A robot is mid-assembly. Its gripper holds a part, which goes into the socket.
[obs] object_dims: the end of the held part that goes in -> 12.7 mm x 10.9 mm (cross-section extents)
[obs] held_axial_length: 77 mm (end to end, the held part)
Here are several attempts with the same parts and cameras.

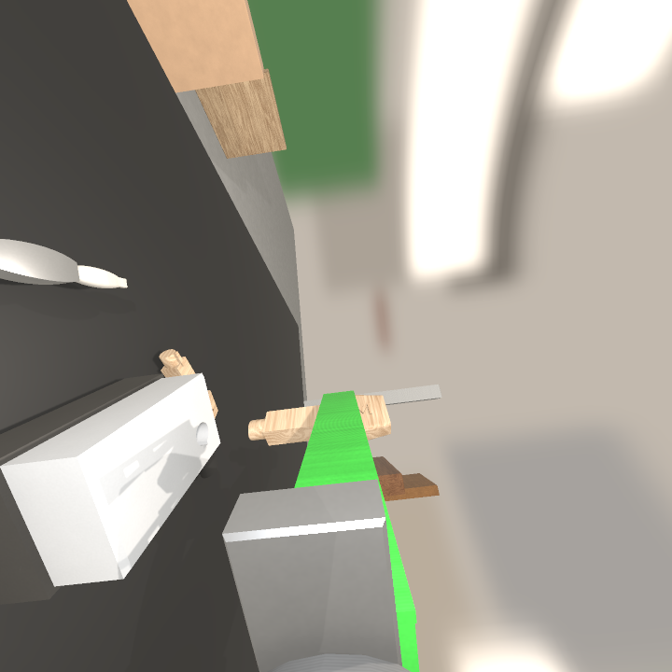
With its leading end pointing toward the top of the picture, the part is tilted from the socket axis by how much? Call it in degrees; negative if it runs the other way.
0
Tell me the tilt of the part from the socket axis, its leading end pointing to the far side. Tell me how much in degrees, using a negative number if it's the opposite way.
0
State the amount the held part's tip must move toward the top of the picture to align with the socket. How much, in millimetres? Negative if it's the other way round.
1.4
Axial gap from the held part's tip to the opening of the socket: 26.0 mm

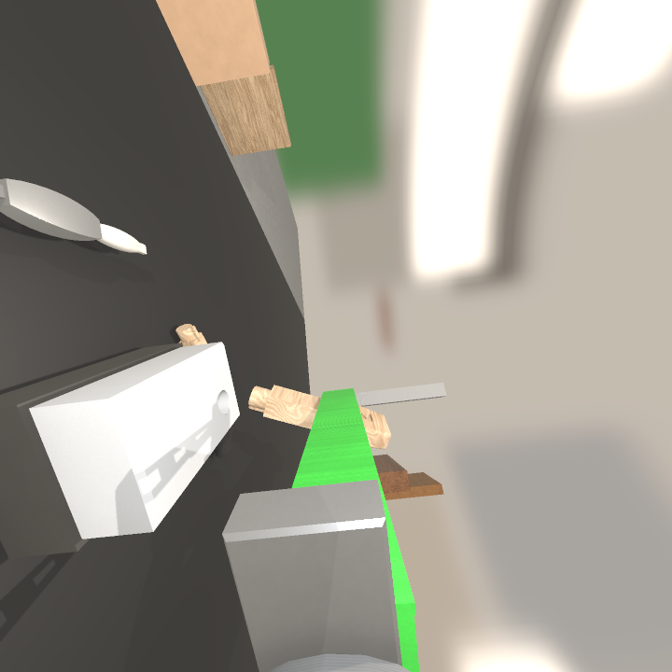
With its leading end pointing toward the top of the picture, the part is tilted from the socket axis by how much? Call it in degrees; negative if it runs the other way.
22
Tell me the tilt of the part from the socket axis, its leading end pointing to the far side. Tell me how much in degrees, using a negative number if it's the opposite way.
-11
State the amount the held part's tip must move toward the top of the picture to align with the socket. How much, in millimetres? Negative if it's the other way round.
-1.4
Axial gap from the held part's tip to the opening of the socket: 15.1 mm

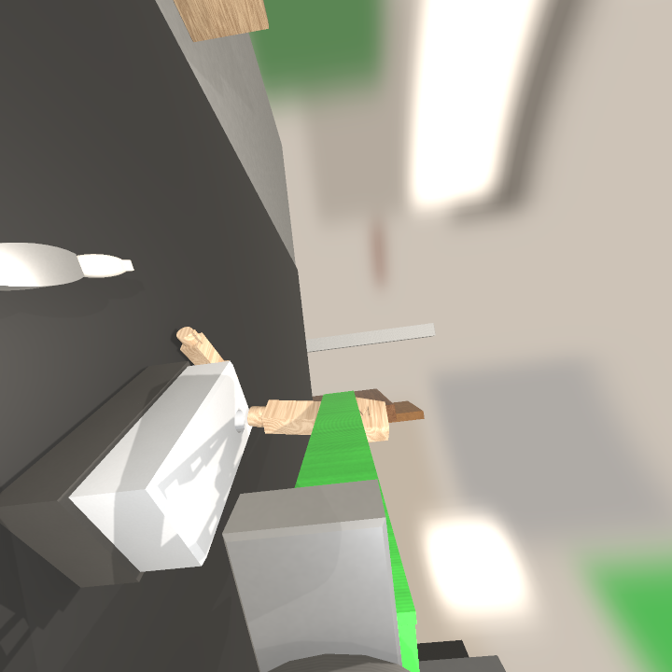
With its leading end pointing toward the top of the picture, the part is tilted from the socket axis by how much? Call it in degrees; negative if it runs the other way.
8
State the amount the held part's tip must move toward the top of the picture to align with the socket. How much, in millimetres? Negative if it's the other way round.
-2.0
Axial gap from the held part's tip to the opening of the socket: 5.9 mm
